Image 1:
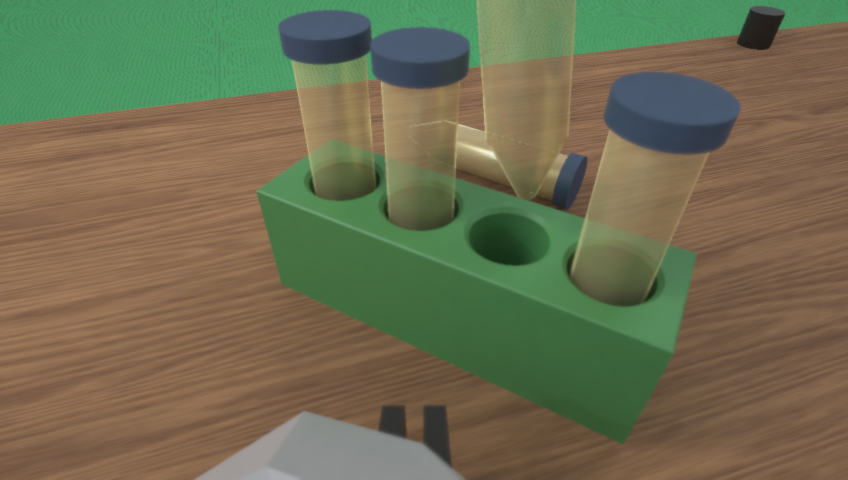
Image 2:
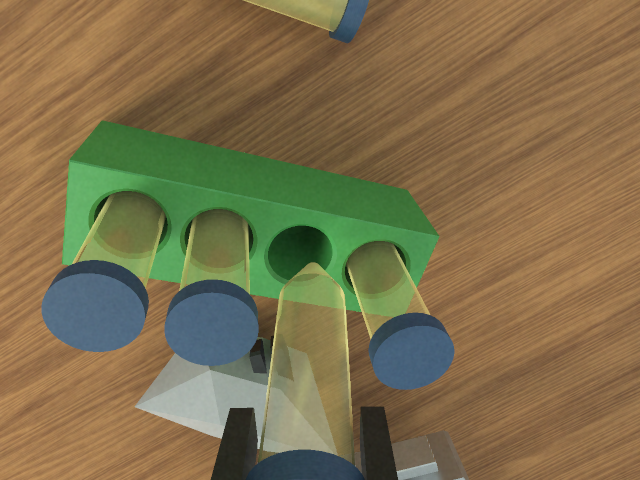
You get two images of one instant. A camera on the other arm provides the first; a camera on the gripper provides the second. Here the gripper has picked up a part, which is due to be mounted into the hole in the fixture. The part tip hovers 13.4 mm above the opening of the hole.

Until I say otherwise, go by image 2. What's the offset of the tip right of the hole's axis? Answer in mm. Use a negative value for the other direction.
3.5
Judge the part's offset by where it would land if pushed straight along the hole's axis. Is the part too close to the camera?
Yes.
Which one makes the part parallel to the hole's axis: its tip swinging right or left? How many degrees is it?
8° left
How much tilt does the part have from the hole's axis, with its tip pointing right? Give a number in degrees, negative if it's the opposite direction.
8
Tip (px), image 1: [526, 194]
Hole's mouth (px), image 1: [509, 234]
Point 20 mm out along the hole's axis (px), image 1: [517, 178]
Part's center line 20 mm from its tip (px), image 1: [526, 131]
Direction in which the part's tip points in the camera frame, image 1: [0.13, 0.76, 0.64]
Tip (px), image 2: [313, 268]
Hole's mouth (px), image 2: [300, 256]
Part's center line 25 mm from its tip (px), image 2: [311, 312]
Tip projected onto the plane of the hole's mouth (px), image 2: [308, 249]
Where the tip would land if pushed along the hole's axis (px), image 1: [520, 230]
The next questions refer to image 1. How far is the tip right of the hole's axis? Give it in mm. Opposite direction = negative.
3.1
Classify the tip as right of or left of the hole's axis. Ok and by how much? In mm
3.1 mm right
